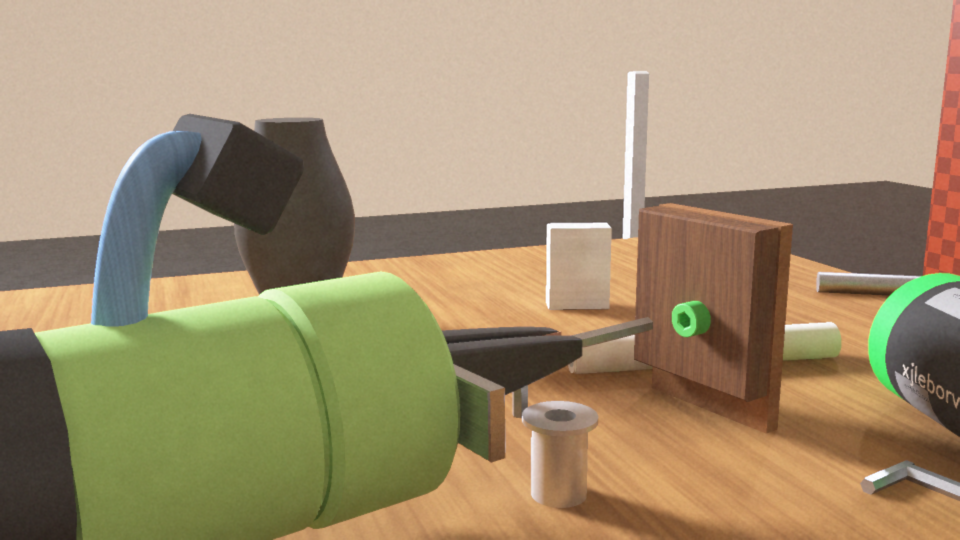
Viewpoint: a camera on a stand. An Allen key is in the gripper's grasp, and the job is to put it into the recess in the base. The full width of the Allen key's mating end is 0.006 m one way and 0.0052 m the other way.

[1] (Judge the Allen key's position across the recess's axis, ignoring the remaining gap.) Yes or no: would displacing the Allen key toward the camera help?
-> No
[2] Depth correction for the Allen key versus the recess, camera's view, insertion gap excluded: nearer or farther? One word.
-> farther
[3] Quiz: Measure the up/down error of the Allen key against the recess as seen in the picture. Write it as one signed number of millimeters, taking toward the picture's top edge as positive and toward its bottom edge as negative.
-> +2.1 mm
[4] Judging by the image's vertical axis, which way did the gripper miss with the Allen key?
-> Up
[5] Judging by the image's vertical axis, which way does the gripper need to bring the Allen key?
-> Down
